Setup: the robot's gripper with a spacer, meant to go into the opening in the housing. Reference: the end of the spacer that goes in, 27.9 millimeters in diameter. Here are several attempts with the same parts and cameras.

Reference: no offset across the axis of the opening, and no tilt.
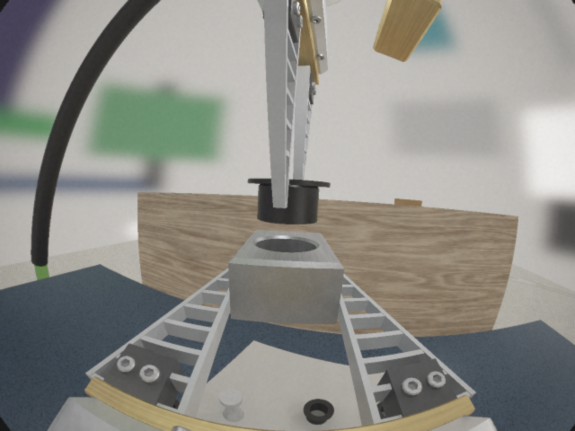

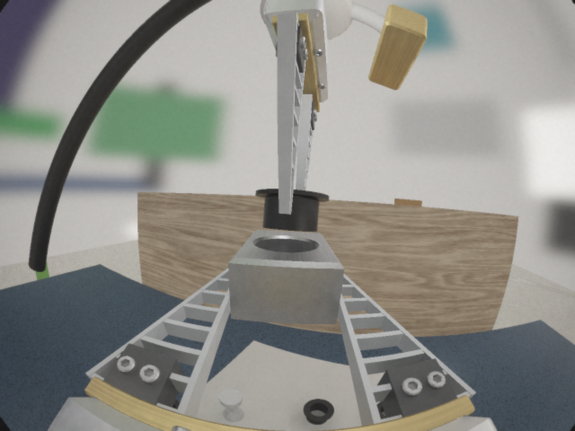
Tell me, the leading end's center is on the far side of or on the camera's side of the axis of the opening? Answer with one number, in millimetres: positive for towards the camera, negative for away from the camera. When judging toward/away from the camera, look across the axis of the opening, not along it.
-9.1
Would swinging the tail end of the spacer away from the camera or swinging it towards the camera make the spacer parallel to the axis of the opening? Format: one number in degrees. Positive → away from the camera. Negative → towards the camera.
-8.1
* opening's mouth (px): [286, 242]
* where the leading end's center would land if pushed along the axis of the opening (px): [289, 238]

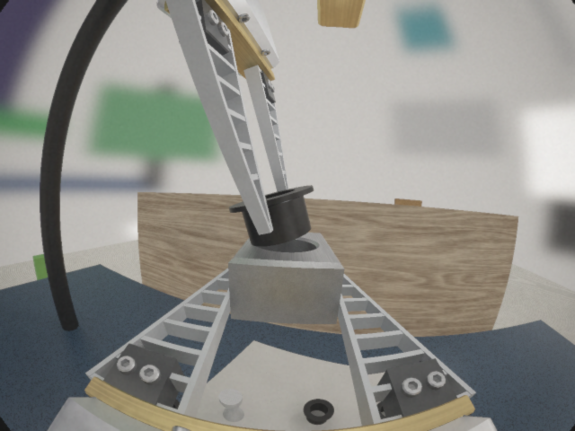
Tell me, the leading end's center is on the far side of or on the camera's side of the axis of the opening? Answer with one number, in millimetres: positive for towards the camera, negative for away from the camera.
+4.7
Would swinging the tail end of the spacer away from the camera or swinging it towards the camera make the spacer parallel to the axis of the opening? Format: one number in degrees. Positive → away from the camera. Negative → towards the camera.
+3.1
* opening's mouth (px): [286, 242]
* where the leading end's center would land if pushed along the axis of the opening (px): [280, 245]

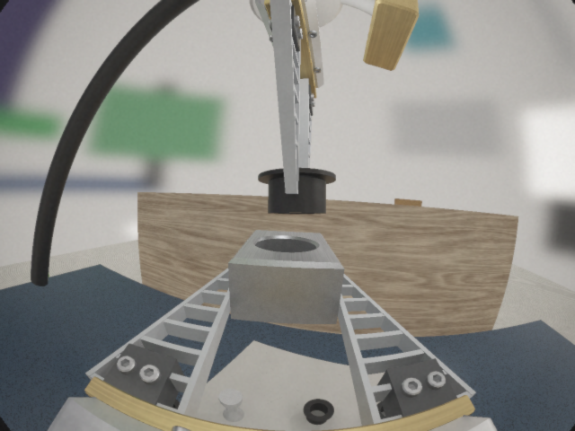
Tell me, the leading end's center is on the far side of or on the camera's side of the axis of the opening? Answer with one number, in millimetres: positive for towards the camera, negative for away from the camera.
-3.6
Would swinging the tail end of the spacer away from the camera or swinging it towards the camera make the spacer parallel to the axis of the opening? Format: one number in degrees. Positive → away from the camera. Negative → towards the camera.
-8.1
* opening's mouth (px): [286, 242]
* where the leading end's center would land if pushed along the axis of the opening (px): [295, 241]

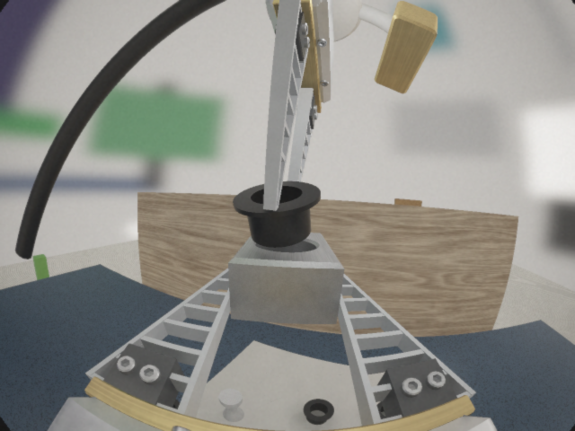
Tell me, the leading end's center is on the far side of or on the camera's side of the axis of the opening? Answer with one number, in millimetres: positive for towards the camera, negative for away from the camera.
+1.5
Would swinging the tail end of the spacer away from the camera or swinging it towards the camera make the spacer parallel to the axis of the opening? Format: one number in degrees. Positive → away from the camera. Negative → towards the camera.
+18.3
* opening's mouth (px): [286, 242]
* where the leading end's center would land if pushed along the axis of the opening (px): [280, 243]

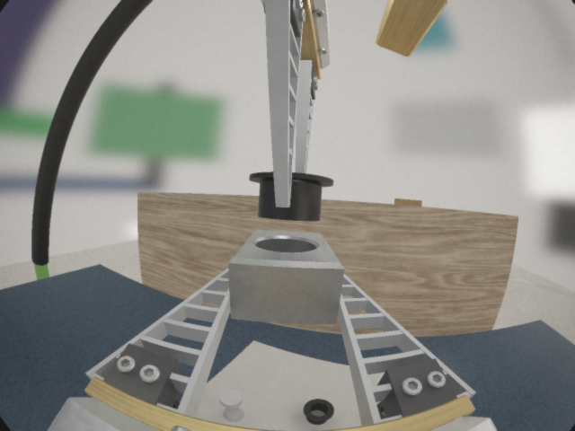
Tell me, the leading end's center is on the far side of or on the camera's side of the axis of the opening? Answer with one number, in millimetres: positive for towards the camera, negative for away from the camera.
+3.4
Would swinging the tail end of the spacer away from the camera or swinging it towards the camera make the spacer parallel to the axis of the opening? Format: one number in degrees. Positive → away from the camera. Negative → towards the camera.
-4.4
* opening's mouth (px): [286, 242]
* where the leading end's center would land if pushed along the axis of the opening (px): [287, 244]
